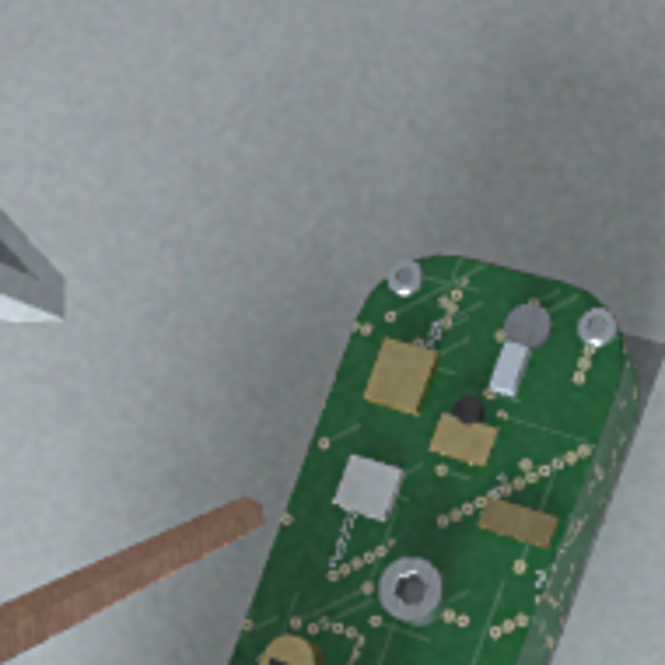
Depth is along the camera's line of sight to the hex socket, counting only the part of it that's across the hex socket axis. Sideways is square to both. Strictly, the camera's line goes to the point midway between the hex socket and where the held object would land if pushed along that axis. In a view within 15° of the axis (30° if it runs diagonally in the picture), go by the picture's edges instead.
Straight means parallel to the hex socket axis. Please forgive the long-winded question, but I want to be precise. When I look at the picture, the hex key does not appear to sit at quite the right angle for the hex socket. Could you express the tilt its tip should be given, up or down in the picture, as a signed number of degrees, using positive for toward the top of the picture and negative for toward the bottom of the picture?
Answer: -14.8°
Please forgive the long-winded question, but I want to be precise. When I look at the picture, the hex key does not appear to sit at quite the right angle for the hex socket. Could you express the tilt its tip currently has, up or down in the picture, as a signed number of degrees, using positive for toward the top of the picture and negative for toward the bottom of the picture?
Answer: +14.8°
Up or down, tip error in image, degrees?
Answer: Up 14.8°
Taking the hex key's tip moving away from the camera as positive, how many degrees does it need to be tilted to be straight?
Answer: -11.1°
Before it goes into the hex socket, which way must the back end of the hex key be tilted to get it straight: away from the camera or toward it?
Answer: The back end must be tilted 11.1° away from the camera.
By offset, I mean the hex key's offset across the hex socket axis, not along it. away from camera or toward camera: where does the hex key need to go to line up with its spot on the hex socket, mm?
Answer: toward camera, 4 mm
